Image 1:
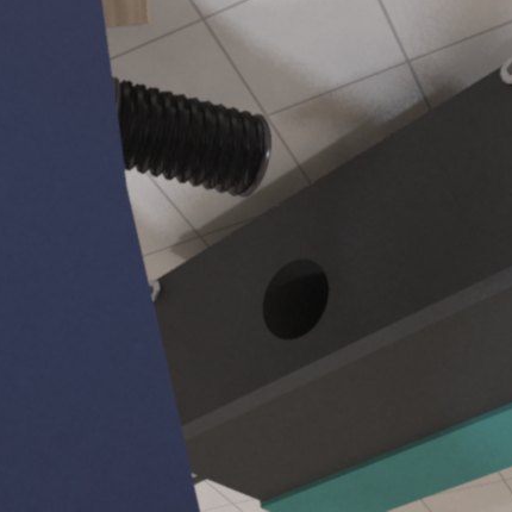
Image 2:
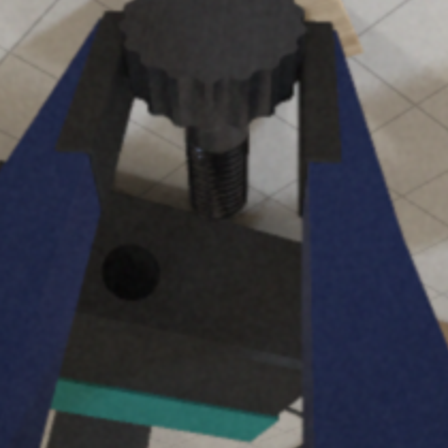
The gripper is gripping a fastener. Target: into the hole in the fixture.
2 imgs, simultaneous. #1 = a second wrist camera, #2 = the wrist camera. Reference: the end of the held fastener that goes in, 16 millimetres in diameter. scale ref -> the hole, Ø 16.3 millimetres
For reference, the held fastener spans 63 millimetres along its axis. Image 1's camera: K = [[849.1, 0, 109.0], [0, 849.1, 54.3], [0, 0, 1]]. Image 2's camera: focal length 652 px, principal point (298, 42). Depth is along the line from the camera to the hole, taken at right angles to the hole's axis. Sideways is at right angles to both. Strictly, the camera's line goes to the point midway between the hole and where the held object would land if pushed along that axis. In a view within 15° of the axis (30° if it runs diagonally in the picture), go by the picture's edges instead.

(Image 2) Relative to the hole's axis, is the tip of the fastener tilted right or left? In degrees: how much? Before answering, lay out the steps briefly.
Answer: Tip at (218, 198)
50 mm back along its center line: (215, 63)
If it were straight, that would be at (301, 81)
The difference has a component of 80.5 px left
At about 4.49 px/mm, that's 80.5 / 4.49 = 17.9 mm
Its tail end leans asin(17.9 / 50) = 21° that way, so its tip points right
=> 21° right

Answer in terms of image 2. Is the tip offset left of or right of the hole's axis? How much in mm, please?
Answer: 8.7 mm right

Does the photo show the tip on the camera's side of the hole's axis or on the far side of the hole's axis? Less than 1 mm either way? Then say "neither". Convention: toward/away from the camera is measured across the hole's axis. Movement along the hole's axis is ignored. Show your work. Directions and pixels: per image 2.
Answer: Image 2: tip at (218, 198), hole at (131, 271)
Image 1: tip at (252, 156), hole at (294, 298)
Let g be the gap along the axis, d the offset away from image 2's camera, and s the offset to the right in image 2
s ≈ 8.7 mm
In image 2 it looks 26.8 mm out along the axis: 0.5 g + 0.86 d - 0.04 s = 26.8
In image 1 it looks 17.9 mm out along the axis: 0.71 g + 0.31 d - 0.63 s = 17.9
Solving: g = 25.7 mm, d = 16.6 mm
=> Far side

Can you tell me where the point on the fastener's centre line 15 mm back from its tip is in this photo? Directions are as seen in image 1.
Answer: (177, 137)

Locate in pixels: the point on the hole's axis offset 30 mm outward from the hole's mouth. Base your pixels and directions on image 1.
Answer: (186, 236)

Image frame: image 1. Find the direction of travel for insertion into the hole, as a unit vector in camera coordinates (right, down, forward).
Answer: [0.74, 0.50, 0.45]

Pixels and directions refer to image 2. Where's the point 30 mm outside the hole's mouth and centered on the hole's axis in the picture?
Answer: (166, 215)

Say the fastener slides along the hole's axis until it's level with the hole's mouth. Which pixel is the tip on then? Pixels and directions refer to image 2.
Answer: (186, 245)

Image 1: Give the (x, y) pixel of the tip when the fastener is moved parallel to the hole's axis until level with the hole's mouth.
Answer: (340, 215)
